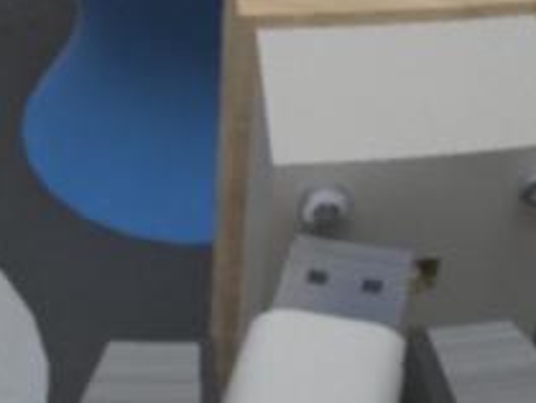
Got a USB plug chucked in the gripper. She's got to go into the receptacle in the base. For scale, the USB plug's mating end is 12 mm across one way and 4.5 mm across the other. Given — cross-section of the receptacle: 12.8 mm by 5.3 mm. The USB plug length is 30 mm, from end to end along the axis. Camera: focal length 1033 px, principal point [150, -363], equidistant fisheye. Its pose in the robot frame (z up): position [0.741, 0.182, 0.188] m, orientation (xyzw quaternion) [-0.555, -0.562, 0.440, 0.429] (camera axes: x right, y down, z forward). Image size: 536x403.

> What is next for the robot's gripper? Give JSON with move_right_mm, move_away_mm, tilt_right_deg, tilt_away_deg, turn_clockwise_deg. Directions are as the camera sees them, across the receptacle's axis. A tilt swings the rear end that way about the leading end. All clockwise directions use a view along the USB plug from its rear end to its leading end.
{"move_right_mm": 2.1, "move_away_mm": 9.9, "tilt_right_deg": 17, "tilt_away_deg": 6, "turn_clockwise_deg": 0}
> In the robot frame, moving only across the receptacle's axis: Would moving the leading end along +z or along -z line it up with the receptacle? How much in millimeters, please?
-z, 9 mm
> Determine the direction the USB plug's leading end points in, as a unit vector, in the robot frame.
[-0.95, 0.31, -0.02]
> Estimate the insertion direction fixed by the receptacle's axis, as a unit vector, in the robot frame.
[-1.00, 0.00, 0.00]
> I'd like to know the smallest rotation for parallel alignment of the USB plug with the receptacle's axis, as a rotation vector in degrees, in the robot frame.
[0, 1, 18]
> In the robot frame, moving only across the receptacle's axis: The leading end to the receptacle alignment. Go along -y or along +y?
+y
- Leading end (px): [352, 256]
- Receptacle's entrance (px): [377, 278]
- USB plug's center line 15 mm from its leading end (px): [322, 367]
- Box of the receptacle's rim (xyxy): [317, 258, 438, 296]
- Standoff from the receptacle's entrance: 4 mm
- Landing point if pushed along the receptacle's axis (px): [347, 226]
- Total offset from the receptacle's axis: 10 mm
